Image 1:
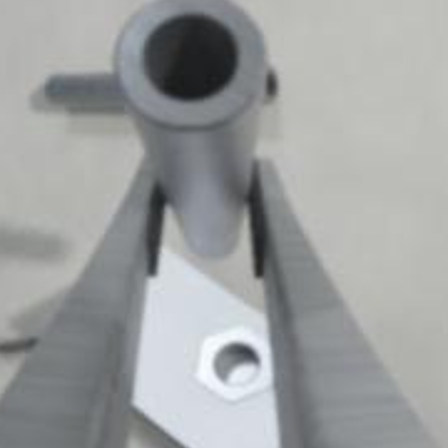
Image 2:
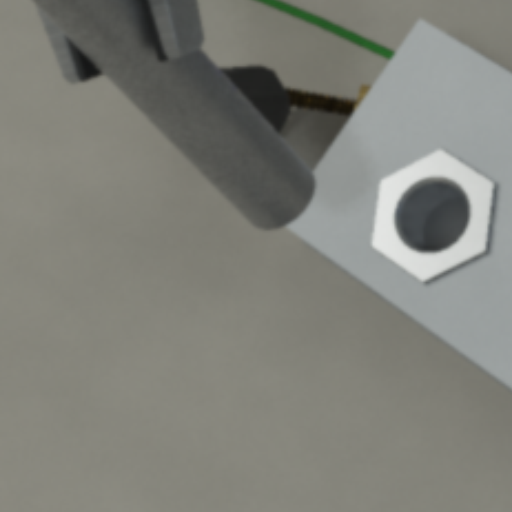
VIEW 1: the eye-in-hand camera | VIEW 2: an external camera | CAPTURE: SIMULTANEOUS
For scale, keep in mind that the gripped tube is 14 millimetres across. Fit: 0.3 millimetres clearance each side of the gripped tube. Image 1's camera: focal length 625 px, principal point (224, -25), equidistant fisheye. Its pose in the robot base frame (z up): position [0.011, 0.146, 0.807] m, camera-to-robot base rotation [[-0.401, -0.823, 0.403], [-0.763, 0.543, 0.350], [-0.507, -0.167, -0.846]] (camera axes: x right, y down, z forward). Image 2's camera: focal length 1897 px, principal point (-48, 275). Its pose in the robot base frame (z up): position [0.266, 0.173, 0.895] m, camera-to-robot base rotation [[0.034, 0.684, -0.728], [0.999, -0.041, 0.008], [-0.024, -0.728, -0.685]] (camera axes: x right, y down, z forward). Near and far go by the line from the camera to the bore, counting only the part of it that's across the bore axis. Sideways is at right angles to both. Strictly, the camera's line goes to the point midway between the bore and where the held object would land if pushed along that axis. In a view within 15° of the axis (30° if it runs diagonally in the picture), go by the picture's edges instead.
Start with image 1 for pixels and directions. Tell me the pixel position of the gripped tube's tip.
(212, 232)
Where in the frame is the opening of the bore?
(236, 363)
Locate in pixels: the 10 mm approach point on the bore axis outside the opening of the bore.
(233, 355)
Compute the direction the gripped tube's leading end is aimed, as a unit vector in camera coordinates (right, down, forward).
[0.00, 0.53, 0.85]
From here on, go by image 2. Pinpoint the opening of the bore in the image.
(431, 214)
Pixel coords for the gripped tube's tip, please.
(279, 195)
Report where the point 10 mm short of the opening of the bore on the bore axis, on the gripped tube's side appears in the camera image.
(413, 203)
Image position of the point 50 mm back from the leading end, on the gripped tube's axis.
(124, 30)
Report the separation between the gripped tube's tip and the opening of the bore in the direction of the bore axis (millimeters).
72.8 mm
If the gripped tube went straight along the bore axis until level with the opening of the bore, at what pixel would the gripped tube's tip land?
(433, 283)
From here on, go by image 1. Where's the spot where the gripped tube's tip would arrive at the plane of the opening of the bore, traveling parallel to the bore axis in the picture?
(236, 323)
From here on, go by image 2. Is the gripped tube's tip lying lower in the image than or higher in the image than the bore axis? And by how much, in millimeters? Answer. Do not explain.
lower, 11.8 mm
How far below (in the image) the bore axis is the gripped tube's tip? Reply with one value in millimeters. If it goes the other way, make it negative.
11.8
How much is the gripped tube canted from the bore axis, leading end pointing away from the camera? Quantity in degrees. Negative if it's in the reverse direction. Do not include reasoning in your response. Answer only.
-15
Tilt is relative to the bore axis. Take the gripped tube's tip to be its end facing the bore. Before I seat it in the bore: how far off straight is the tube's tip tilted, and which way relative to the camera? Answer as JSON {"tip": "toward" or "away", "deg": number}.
{"tip": "toward", "deg": 15}
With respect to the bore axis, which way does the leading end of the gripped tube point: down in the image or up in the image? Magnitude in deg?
down, 11°
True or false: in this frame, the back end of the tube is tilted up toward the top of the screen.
True
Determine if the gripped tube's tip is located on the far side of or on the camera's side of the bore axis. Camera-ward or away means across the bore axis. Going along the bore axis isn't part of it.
camera's side
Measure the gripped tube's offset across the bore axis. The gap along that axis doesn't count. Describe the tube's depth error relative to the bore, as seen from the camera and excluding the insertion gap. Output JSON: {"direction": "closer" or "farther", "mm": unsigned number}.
{"direction": "closer", "mm": 8.6}
